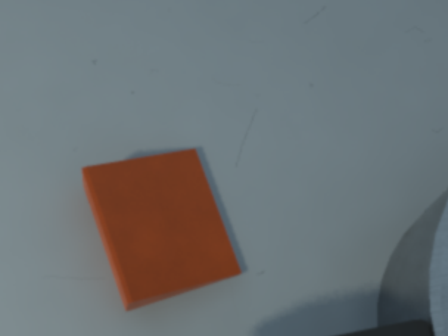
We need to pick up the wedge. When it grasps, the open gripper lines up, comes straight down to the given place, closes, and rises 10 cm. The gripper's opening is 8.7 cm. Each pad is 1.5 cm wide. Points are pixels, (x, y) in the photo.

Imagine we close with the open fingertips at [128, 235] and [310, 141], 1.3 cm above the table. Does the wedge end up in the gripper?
No
